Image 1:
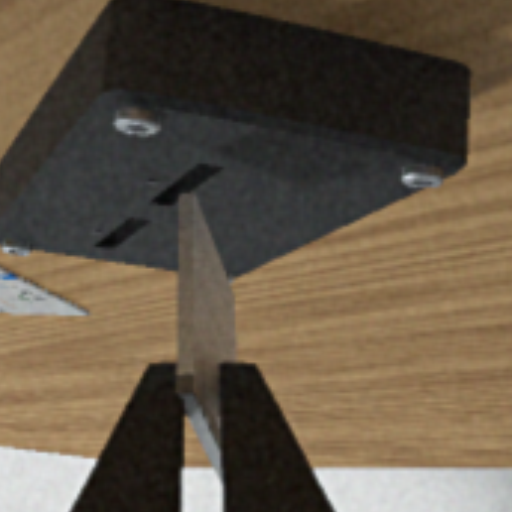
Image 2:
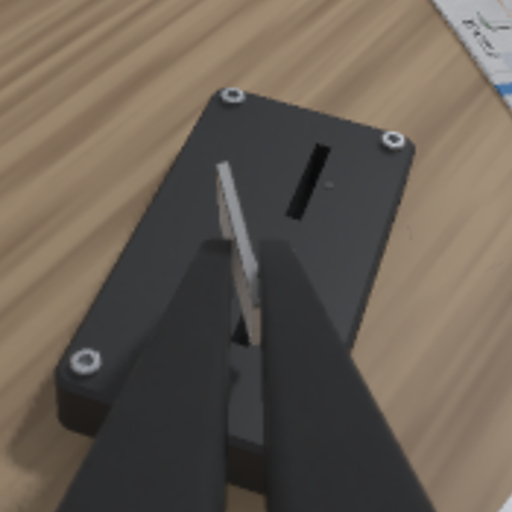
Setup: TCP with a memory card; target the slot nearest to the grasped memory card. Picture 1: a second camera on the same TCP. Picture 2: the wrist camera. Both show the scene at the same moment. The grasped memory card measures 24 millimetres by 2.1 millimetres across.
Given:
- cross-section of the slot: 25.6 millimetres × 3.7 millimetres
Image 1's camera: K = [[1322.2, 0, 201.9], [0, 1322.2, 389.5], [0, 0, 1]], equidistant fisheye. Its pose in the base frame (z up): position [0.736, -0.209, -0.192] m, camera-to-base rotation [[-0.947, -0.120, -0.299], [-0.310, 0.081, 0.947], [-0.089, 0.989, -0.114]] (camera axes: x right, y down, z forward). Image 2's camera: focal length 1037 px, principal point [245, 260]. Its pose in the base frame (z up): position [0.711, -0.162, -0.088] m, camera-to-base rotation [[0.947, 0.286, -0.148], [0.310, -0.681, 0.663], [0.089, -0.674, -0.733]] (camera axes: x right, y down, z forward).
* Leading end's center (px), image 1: [208, 247]
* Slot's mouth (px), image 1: [184, 186]
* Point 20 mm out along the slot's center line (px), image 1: [171, 320]
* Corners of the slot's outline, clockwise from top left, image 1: [148, 202], [199, 162], [224, 167], [170, 206]
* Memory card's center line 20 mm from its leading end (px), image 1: [208, 365]
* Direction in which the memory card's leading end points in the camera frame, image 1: [0.00, -0.84, 0.55]
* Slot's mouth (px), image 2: [259, 297]
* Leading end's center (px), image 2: [241, 283]
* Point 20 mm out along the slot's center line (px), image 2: [269, 226]
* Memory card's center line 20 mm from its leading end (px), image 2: [240, 253]
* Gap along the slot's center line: 10 mm
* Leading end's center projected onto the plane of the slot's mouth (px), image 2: [236, 317]
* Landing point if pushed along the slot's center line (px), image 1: [214, 178]

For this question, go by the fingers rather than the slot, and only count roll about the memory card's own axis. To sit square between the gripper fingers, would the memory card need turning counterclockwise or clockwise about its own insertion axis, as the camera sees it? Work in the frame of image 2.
Clockwise

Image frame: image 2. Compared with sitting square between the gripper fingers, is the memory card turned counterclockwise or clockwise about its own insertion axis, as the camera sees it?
Counterclockwise

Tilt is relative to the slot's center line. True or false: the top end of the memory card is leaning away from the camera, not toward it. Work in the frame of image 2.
False

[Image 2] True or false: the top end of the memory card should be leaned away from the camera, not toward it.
True

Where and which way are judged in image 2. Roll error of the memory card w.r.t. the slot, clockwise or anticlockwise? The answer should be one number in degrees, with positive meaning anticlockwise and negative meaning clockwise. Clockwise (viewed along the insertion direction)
34

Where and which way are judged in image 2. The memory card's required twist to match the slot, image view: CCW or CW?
CW

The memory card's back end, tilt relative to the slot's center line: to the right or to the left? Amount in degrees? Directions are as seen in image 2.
2° left

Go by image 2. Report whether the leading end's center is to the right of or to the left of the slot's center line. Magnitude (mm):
4 mm left

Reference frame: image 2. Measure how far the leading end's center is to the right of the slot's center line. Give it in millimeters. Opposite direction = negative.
-4

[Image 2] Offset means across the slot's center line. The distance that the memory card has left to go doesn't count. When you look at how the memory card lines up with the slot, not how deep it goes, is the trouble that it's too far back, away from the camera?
No

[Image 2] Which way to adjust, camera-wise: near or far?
Far.
